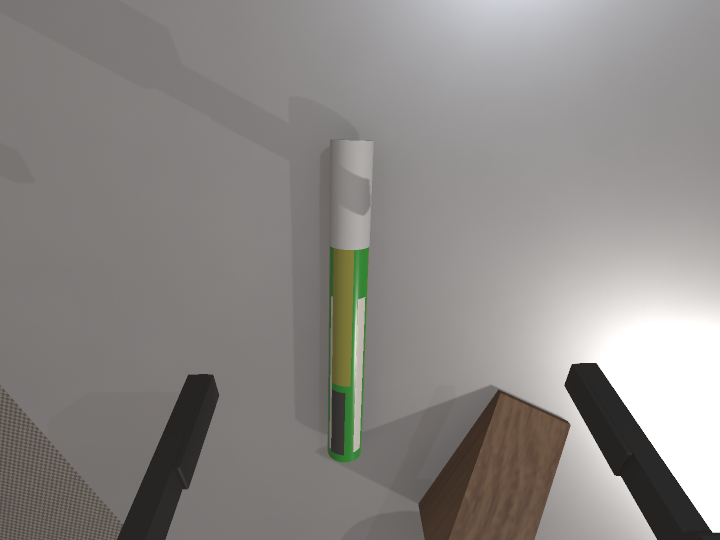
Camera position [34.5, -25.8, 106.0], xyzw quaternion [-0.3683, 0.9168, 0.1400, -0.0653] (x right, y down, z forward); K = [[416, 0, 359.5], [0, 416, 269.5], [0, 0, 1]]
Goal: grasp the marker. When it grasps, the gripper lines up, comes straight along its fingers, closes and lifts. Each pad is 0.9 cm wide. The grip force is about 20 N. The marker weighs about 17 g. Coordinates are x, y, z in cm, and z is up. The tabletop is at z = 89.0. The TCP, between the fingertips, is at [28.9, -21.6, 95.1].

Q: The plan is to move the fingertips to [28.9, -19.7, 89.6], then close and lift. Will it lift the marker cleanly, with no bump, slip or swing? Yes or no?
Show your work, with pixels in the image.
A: Open fingertips: [228, 340] and [469, 334]
Their height above the table: 0.6 cm
Way in: clear.
The fingers overlap it by 1.1 cm from their tips.
Width at the pads: 1.5 cm
Once gripped, the pads press on it head-on.
Weight: about 17 g
Center of mass: [347, 313]
The pads can hold that.
Answer: Yes
